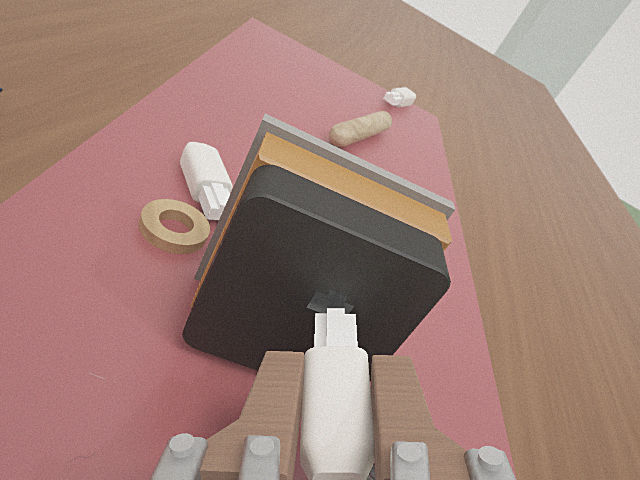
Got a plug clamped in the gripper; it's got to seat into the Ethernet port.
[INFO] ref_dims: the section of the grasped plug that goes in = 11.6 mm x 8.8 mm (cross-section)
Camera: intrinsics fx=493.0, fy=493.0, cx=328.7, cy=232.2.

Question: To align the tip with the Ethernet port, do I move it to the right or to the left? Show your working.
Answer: Tip at (335, 321), Ethernet port at (330, 306)
Gap along the axis ≈ 2.3 mm
Pushed straight in, it lands at (335, 315)
Its miss has a component of 5.7 px to the right
Scale that way ≈ 3.39 px/mm
Offset = 5.7 / 3.39 = 1.7 mm
Answer: left
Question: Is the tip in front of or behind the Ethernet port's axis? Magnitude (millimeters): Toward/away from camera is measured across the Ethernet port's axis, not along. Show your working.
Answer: Tip at (335, 321), Ethernet port at (330, 306)
Gap along the axis ≈ 2.3 mm
Pushed straight in, it lands at (335, 315)
Its miss has a component of 8.4 px away from the viewer
Scale that way ≈ 2.48 px/mm
Offset = 8.4 / 2.48 = 3.4 mm
Answer: 3.4 mm behind
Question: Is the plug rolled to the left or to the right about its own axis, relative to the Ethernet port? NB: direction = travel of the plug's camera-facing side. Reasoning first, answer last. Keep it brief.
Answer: Across its tip, its midline runs from (315, 321) to (355, 321)
Matched to the Ethernet port, that would run from (317, 315) to (352, 327)
So it's rolled about 25° to the left
Answer: left
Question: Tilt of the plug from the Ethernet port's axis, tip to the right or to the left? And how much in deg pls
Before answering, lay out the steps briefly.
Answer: Tip at (335, 321)
30 mm back along its center line: (336, 411)
If it were straight, that would be at (330, 409)
The difference has a component of 5.8 px to the right
At about 4.11 px/mm, that's 5.8 / 4.11 = 1.4 mm
Its back end leans asin(1.4 / 30) = 3° that way, so its tip points to the left
Answer: 3 degrees left
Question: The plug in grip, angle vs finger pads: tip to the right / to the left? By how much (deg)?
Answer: 2 degrees left
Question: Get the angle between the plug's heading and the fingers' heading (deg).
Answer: 16
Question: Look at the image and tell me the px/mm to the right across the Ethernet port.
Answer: 3.4
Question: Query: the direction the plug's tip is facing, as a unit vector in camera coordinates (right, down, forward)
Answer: [0.00, -0.59, 0.81]
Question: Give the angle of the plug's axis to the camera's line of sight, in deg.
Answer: 46
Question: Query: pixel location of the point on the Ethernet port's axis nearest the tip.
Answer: (329, 312)
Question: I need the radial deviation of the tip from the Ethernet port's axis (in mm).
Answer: 3.8
